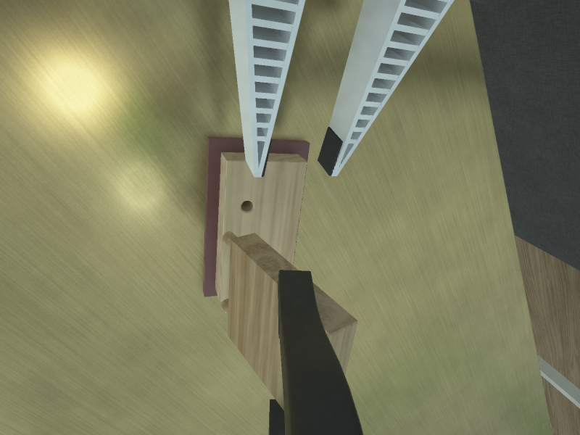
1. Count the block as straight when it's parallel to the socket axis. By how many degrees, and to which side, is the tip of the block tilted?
15° to the left

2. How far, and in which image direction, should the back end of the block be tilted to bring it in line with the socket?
15° to the left

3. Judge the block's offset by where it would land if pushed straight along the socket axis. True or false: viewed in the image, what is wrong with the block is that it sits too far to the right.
False

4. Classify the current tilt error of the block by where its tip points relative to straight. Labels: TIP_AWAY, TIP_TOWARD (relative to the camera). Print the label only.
TIP_TOWARD

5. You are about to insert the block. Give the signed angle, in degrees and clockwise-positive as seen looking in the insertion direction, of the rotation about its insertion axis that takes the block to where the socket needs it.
+2°

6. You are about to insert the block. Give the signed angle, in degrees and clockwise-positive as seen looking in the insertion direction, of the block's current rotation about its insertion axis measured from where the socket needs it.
-2°

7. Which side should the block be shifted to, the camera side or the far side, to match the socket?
The far side, 3.8 mm.
